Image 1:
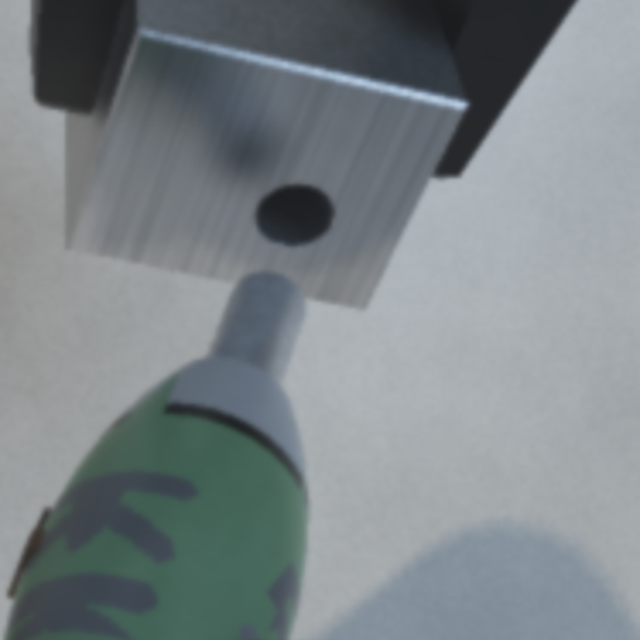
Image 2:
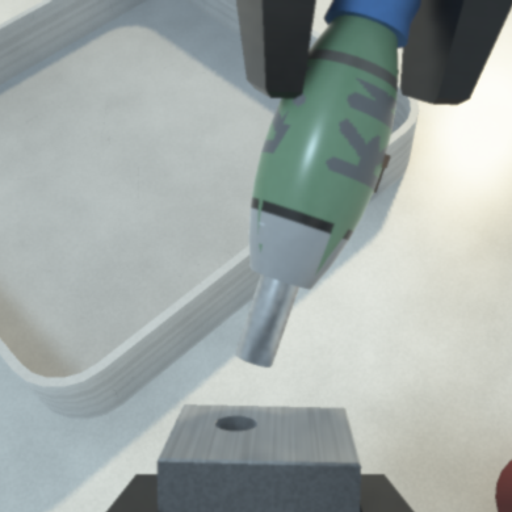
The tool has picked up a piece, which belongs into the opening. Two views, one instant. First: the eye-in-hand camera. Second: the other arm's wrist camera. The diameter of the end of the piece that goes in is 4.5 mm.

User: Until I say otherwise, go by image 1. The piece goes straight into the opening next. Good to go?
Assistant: No. Tilt the piece's rear end 18° right and 5° to the far side, pivoting on its tip. Move the piece 2.2 mm right. Then slide it straight in.
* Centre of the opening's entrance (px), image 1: (294, 216)
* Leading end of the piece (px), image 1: (269, 300)
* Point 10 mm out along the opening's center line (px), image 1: (312, 323)
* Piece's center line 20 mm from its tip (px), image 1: (178, 543)
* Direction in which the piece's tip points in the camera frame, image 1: [0.32, -0.57, 0.76]
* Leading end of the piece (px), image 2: (253, 360)
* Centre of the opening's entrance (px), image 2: (236, 423)
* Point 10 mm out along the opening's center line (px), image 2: (236, 337)
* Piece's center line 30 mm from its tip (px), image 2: (342, 98)
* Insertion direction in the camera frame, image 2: [-0.01, 0.98, 0.20]
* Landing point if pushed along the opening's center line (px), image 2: (253, 419)
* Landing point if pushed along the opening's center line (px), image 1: (259, 226)
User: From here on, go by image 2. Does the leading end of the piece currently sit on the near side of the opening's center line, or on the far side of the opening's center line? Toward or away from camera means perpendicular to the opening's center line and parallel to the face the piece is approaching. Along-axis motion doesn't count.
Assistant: Far side
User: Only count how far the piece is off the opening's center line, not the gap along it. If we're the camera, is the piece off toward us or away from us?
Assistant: away from us
